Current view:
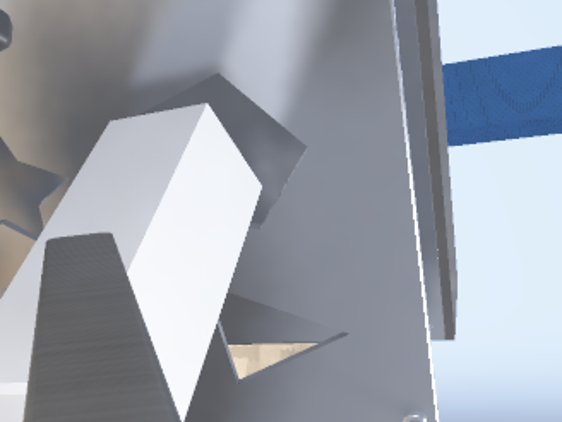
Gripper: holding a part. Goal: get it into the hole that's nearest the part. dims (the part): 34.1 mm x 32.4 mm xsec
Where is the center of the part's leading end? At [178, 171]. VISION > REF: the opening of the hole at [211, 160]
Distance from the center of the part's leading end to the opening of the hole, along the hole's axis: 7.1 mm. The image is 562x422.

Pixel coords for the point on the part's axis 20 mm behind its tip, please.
[153, 226]
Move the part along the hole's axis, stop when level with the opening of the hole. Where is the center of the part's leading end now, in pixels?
[186, 152]
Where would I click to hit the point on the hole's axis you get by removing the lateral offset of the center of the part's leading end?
[204, 179]
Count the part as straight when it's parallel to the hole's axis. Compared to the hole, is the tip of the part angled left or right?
Right.
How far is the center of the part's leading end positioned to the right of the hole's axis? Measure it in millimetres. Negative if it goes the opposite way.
-5.7
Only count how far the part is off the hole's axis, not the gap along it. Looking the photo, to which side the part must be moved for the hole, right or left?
Right
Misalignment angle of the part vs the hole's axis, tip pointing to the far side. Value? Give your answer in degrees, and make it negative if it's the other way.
+3
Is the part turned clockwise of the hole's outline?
Yes.
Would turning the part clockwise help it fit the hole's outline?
No.
